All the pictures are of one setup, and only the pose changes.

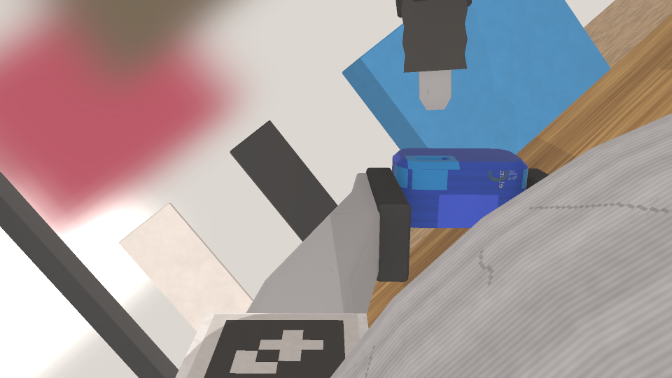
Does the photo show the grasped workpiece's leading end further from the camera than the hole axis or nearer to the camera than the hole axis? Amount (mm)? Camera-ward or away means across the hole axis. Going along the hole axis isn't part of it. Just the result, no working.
nearer, 0.2 mm

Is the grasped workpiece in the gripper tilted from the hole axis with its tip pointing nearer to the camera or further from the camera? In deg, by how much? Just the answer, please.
further, 13°

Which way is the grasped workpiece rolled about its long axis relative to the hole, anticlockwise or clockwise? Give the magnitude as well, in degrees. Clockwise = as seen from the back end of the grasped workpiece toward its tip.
clockwise, 8°

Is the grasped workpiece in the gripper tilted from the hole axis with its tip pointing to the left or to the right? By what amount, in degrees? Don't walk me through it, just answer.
right, 4°

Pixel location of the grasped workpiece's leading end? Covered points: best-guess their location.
(435, 108)

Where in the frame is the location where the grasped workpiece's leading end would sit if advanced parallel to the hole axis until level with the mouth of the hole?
(432, 158)

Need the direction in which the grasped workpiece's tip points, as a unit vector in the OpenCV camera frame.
[0.10, 0.88, 0.46]

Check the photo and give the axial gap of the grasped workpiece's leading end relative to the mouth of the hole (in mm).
12.0 mm

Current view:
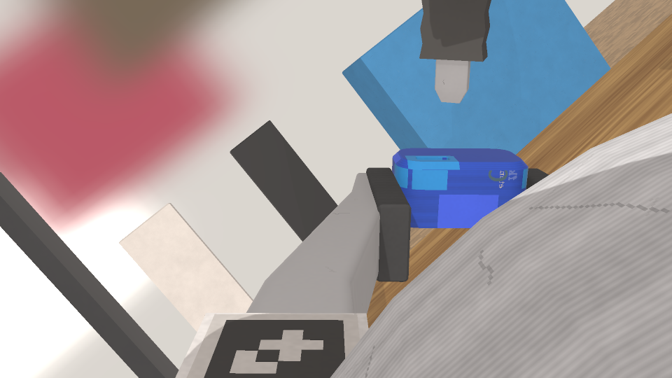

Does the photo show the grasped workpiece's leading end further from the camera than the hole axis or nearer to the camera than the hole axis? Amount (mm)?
nearer, 2.9 mm

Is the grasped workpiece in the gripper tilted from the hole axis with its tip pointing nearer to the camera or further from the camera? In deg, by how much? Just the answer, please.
further, 8°

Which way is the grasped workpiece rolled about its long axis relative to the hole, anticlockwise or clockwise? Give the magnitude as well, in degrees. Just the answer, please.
clockwise, 23°

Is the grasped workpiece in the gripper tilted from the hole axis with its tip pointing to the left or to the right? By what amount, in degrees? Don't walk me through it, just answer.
0°

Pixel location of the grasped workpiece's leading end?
(450, 101)

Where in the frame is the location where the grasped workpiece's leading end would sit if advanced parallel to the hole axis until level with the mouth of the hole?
(447, 161)

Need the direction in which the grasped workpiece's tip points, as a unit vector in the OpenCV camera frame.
[0.03, 0.92, 0.40]

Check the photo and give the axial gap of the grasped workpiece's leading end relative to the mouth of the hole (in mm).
14.1 mm
